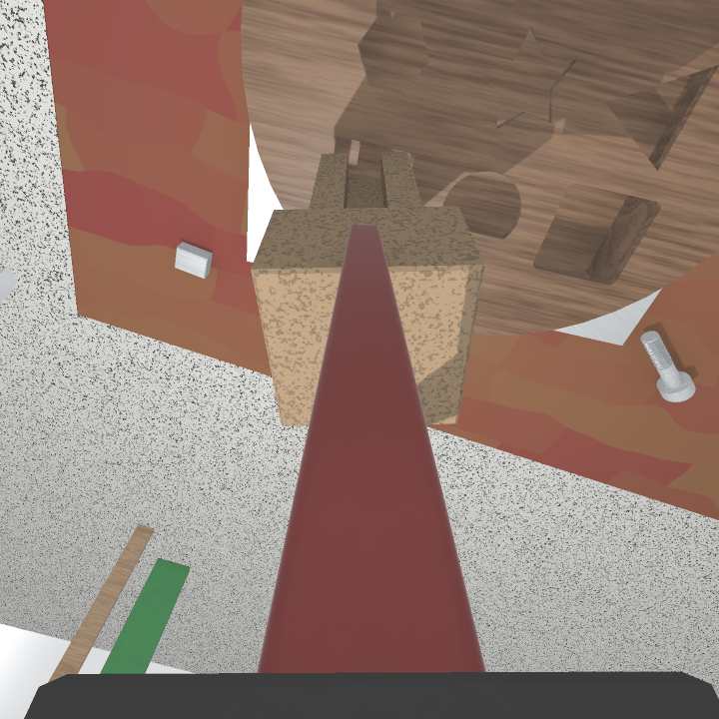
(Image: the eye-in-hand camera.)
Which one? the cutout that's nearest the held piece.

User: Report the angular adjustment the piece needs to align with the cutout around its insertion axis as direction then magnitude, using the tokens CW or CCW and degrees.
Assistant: CW 11

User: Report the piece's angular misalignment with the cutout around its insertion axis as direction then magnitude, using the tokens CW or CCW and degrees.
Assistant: CCW 11

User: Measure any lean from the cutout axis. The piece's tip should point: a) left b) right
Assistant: b

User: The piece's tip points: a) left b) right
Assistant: a

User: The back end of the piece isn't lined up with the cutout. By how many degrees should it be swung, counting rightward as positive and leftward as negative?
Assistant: -7°
